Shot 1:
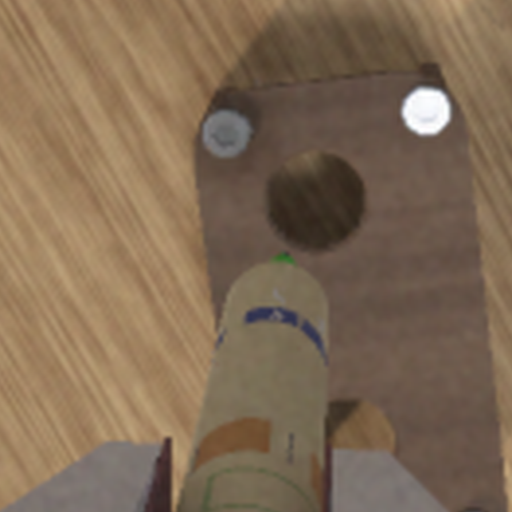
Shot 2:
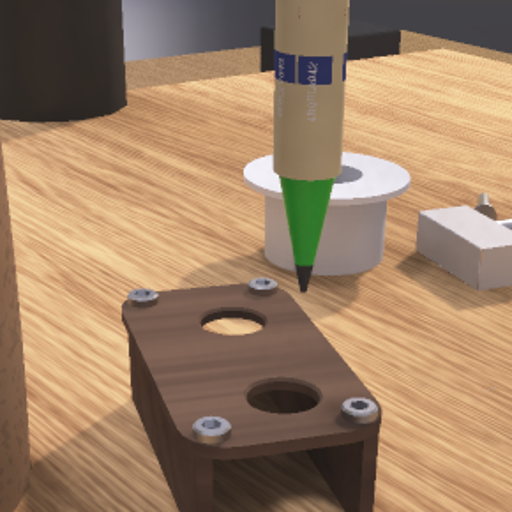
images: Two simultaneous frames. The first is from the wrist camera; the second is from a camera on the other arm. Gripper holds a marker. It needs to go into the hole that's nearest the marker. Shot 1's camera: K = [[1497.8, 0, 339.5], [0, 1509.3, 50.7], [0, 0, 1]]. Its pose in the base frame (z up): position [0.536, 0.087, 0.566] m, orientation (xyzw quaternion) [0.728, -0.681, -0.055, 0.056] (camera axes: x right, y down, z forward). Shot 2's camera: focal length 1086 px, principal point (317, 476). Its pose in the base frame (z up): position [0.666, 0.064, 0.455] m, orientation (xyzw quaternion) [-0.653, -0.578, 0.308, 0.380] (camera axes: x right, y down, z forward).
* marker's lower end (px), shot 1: (284, 255)
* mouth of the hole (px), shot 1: (316, 201)
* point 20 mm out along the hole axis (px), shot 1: (313, 241)
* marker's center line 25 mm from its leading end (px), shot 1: (275, 320)
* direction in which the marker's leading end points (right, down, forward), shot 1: [0.00, -0.16, 0.99]
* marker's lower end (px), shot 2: (303, 291)
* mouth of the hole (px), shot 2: (282, 395)
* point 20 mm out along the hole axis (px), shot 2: (285, 296)
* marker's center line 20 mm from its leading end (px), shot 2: (306, 183)
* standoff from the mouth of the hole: 2.02 cm
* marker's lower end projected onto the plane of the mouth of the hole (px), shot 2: (300, 389)
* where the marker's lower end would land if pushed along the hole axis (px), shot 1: (290, 213)

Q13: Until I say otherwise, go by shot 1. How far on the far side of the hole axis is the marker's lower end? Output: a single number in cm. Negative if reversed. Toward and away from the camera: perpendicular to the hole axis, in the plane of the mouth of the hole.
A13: 0.22

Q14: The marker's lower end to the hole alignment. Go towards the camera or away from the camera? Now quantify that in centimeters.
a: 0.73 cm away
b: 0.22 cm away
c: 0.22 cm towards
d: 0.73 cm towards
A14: c

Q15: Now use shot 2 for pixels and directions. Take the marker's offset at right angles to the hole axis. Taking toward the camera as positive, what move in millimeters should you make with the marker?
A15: 2.5 mm
